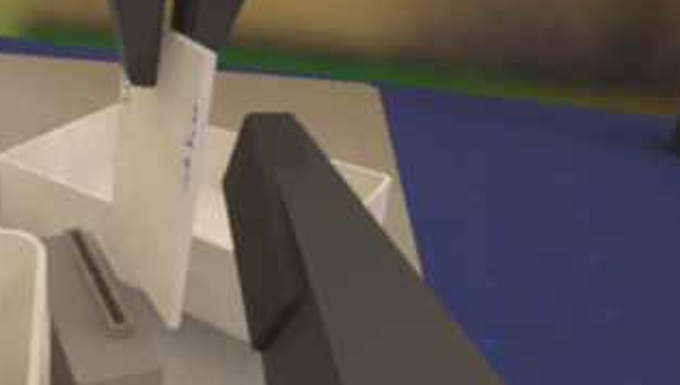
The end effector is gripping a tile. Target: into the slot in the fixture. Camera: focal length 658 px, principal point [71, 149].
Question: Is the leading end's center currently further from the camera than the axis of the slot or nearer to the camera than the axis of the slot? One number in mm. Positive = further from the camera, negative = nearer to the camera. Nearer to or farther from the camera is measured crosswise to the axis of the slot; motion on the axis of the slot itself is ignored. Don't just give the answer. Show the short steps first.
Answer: Leading end at [140, 275], slot at [94, 270]
Gap along the axis ≈ 2.0 mm
Pushed straight in, it lands at [139, 279]
Its miss has a component of 7.8 px nearer to the camera
Scale that way ≈ 1.54 px/mm
Offset = 7.8 / 1.54 = 5.1 mm
=> -5.1

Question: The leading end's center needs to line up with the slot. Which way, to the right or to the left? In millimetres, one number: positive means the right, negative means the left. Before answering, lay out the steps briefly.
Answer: Leading end at [140, 275], slot at [94, 270]
Gap along the axis ≈ 2.0 mm
Pushed straight in, it lands at [139, 279]
Its miss has a component of 45.1 px to the right
Scale that way ≈ 2.66 px/mm
Offset = 45.1 / 2.66 = 17.0 mm
=> -17.0

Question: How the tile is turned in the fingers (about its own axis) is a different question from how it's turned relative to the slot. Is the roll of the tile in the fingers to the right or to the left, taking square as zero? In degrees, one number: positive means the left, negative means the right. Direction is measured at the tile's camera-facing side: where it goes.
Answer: -11

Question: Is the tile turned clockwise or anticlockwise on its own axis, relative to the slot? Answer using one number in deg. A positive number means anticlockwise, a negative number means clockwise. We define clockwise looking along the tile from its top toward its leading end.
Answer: +1

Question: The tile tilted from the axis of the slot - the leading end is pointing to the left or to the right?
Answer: left

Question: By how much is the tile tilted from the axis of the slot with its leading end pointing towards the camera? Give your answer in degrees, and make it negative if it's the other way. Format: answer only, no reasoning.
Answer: +1

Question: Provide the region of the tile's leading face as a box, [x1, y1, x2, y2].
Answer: [108, 232, 179, 328]

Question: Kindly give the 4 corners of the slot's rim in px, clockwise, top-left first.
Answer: [69, 230], [78, 229], [126, 321], [115, 323]

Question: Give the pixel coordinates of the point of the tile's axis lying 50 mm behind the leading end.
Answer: [153, 151]

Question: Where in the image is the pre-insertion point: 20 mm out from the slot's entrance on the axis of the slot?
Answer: [94, 225]

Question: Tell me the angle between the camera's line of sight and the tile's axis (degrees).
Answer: 57°

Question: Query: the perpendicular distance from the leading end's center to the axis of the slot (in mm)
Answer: 17.7 mm
